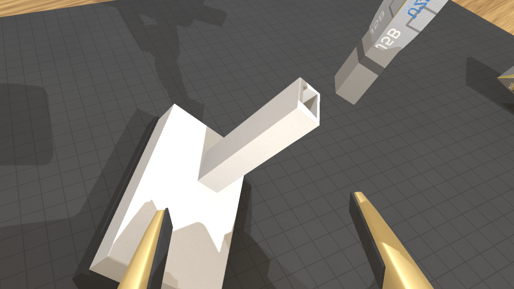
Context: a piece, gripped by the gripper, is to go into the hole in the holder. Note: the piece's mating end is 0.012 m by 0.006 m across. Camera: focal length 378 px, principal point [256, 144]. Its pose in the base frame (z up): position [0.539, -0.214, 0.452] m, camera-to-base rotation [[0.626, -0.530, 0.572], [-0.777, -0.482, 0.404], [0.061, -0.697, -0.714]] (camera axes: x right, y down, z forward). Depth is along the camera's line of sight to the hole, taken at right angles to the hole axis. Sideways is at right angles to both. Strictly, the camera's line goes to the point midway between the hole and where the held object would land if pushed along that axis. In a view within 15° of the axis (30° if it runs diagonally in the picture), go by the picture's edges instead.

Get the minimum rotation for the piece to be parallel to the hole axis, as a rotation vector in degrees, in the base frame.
[15, 7, -2]

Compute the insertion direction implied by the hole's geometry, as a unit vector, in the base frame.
[-0.32, 0.52, -0.79]

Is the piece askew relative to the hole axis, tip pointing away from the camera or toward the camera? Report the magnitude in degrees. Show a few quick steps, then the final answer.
If it were straight, the piece would be seen about 69° from end-on
It's seen about 63° from end-on
Its tail end leans 69 - 63 = 6° toward the camera, so its tip points away from the camera
Final answer: away, 6°

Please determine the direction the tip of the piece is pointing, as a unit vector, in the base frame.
[-0.22, 0.28, -0.93]

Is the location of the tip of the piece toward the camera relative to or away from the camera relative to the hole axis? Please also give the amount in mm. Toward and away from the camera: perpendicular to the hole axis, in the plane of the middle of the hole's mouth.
toward, 11.6 mm

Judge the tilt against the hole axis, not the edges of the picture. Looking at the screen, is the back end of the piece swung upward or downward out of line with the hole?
upward
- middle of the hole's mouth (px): [310, 99]
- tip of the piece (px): [343, 89]
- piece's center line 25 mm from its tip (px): [400, 15]
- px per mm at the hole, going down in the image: 2.9
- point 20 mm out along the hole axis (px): [357, 65]
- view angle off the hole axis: 64°
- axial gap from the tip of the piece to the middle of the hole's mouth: 16.3 mm
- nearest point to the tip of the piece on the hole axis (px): [348, 72]
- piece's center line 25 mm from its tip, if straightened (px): [422, 33]
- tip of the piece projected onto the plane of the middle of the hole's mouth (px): [302, 117]
